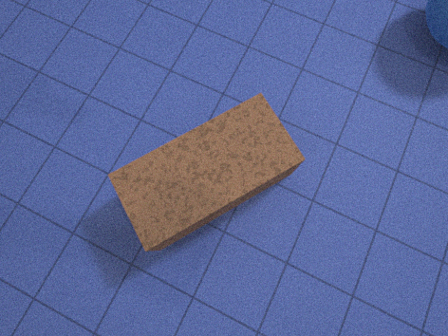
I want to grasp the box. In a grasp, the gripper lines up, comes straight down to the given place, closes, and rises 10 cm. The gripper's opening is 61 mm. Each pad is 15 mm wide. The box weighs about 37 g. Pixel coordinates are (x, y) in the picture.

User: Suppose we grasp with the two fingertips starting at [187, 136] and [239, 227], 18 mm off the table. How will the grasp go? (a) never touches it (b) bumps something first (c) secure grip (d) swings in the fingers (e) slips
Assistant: c
